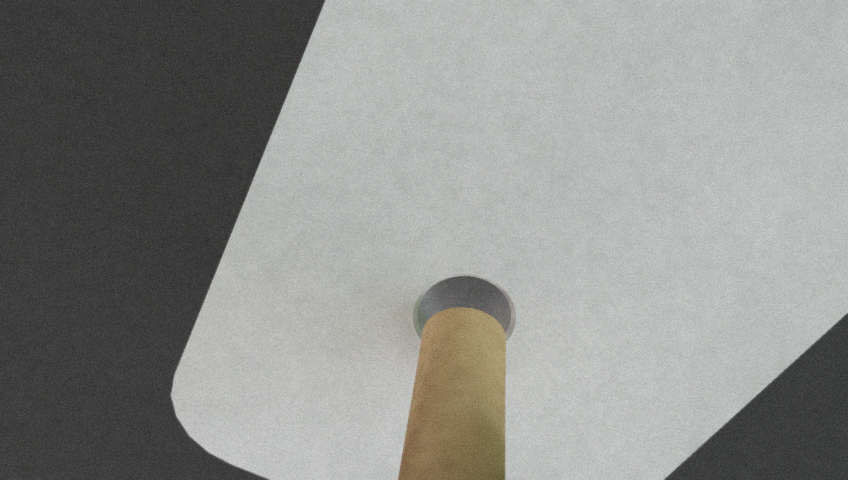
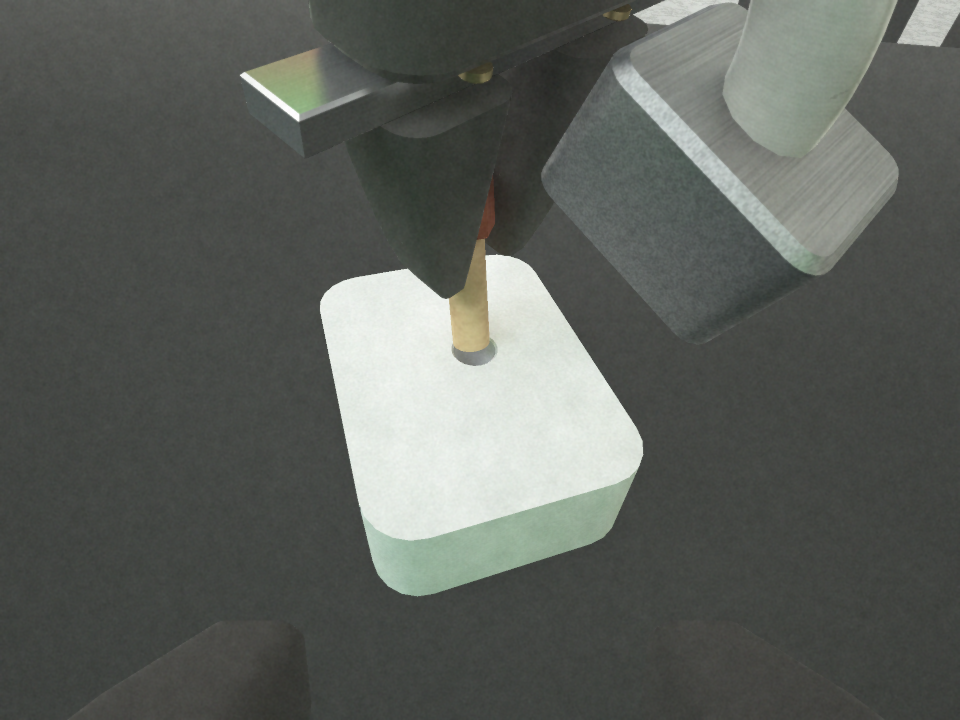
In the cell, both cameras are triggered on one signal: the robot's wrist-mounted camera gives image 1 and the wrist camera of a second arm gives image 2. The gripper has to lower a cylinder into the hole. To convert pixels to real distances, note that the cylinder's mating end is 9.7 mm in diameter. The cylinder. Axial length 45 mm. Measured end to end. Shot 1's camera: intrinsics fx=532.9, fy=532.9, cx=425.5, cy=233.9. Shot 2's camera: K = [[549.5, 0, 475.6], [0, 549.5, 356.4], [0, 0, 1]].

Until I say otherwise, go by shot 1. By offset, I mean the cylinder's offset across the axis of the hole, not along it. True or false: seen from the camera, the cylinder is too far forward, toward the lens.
False

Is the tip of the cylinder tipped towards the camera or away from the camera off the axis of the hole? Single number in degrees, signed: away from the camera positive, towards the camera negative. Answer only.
-10

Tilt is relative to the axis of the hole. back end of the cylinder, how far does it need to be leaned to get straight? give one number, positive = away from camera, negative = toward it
-10°
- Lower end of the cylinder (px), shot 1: (463, 337)
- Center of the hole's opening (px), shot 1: (464, 318)
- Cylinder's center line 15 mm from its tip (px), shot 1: (453, 456)
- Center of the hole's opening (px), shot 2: (474, 348)
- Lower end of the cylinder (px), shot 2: (471, 341)
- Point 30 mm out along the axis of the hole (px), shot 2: (478, 255)
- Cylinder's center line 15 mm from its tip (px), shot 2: (467, 291)
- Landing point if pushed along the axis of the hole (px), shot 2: (471, 346)
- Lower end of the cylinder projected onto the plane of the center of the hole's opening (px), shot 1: (463, 327)
